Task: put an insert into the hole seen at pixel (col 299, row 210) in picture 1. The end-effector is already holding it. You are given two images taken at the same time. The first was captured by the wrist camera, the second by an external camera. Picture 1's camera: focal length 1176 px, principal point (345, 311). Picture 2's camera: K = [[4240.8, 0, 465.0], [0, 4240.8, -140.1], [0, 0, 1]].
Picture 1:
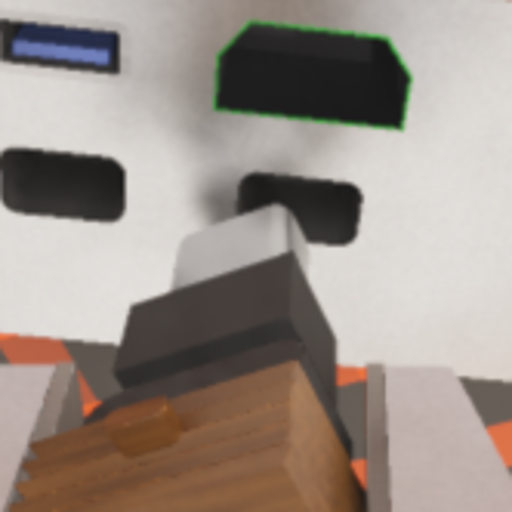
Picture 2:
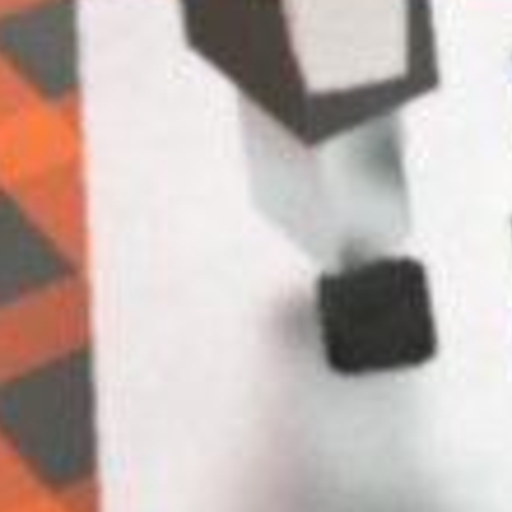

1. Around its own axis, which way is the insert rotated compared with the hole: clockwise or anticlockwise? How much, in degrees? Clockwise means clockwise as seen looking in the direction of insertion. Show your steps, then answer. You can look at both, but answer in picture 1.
Across its tip, its midline runs from (192, 265) to (298, 229)
Matched to the hole, that would run from (186, 241) to (302, 253)
So it's rolled about 28° anticlockwise
=> 28° anticlockwise
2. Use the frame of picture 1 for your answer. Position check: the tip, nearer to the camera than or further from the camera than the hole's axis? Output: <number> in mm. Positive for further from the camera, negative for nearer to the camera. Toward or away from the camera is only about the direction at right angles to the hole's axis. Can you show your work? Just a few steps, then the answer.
Picture 1: tip at (244, 247), hole at (299, 210)
Picture 2: tip at (331, 220), hole at (377, 314)
Let g be the gap along the axis, d the offset away from picture 1's camera, and s the offset to the right in picture 1
s ≈ -5.5 mm
In picture 1 it looks 4.4 mm out along the axis: 0.5 g + 0.86 d + 0.04 s = 4.4
In picture 2 it looks 7.3 mm out along the axis: 0.79 g - 0.01 d - 0.61 s = 7.3
Solving: g = 5.0 mm, d = 2.5 mm
=> +2.5
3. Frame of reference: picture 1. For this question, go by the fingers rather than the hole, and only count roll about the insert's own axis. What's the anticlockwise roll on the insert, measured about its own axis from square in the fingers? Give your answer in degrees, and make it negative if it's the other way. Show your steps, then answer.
Across its tip, its midline runs from (192, 265) to (298, 229)
Square in the fingers, that would run from (186, 247) to (302, 247)
So it's rolled about 21° anticlockwise
=> +21
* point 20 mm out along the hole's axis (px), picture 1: (292, 314)
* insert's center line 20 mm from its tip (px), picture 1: (229, 360)
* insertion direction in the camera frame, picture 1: [0.00, -0.58, 0.82]
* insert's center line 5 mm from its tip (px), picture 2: (324, 165)
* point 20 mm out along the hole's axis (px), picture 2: (349, 92)
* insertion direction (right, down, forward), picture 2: [0.09, 0.85, 0.52]
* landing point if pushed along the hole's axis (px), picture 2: (338, 274)
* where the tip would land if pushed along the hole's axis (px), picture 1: (247, 223)
